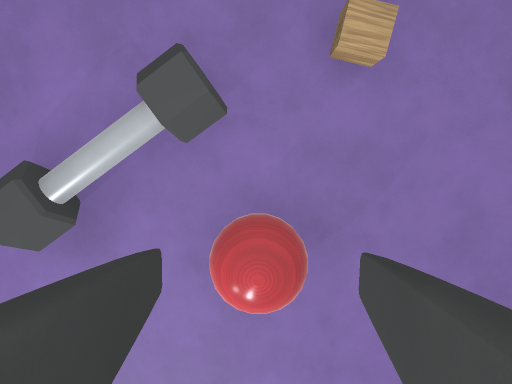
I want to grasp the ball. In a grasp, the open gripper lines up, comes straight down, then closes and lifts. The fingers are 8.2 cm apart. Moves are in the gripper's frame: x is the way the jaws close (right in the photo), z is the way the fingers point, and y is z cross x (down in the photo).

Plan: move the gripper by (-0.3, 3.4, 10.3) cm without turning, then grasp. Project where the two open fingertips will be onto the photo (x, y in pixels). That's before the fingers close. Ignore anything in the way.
(198, 265) and (313, 267)

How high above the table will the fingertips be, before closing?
4.0 cm

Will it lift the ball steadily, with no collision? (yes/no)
yes

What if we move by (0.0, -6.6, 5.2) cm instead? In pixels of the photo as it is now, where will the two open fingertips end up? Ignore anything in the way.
(186, 119) and (339, 121)

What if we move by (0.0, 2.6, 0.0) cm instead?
(163, 327) and (356, 332)

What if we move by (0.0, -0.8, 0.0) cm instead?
(161, 250) and (360, 254)

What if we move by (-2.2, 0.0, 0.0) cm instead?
(110, 268) and (307, 272)
